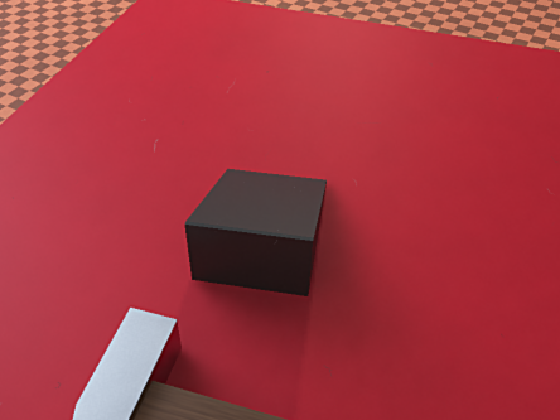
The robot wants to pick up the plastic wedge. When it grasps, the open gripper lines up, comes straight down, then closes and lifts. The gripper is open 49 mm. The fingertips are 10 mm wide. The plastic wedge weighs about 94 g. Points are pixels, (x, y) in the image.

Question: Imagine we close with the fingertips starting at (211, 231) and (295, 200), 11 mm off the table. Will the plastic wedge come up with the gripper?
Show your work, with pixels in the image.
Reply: Way in: a finger hits the plastic wedge at (196, 212).
Answer: No.
